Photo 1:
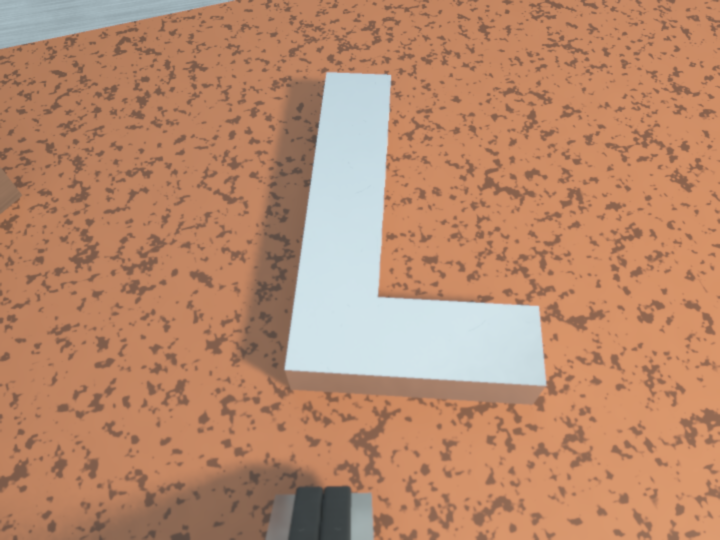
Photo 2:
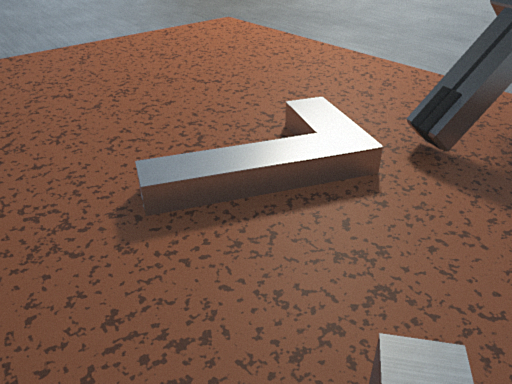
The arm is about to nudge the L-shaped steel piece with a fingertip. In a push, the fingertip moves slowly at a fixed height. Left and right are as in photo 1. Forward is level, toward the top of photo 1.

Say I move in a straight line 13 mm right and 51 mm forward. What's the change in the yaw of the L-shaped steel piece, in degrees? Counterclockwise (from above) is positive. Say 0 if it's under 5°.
0
